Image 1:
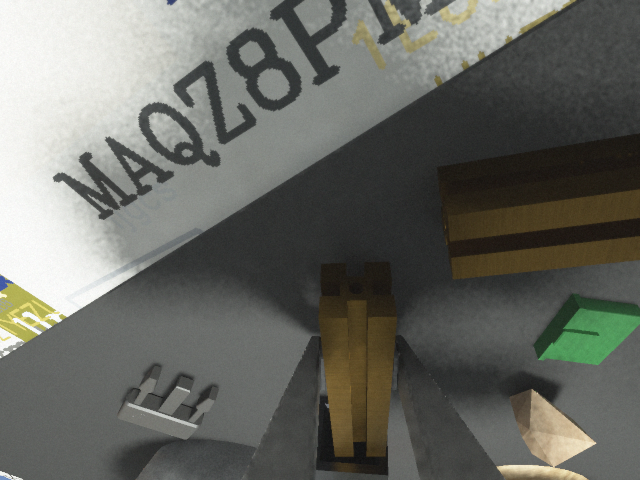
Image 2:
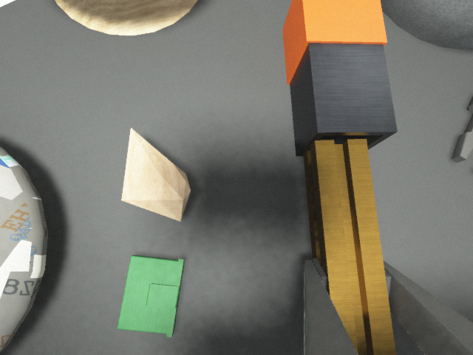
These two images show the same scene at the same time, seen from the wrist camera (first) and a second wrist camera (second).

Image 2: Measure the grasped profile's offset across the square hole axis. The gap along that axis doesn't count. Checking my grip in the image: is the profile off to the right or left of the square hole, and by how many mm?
Left, 3.5 mm
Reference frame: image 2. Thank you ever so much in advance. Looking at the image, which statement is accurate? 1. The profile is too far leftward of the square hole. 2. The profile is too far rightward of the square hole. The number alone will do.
1
